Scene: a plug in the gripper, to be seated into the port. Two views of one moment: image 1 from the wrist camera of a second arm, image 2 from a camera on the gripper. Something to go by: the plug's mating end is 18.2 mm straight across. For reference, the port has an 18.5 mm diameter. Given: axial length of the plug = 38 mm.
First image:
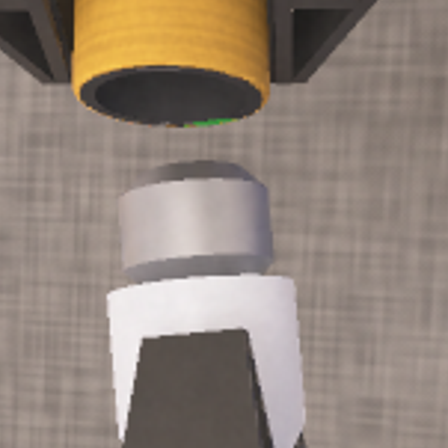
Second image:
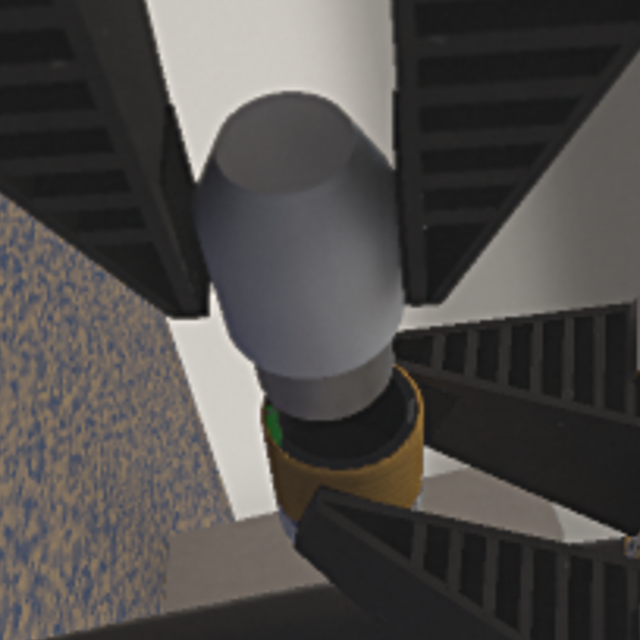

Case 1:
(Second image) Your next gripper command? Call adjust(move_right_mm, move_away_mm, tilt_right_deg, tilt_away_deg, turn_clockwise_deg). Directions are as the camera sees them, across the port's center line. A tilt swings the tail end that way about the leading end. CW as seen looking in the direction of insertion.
adjust(1.6, 2.0, 3, 4, 0)
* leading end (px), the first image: [191, 174]
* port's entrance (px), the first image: [172, 98]
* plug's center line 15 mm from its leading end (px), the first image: [201, 297]
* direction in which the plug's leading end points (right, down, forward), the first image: [-0.08, -1.00, 0.01]
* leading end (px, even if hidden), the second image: [327, 376]
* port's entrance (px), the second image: [341, 408]
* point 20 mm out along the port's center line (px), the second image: [331, 301]
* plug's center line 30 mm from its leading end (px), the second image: [295, 201]
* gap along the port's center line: 8.9 mm
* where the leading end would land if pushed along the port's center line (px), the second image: [331, 420]
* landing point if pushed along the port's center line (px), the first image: [191, 101]
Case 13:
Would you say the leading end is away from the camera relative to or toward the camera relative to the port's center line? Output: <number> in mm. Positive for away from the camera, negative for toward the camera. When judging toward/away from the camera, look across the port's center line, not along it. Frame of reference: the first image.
0.9
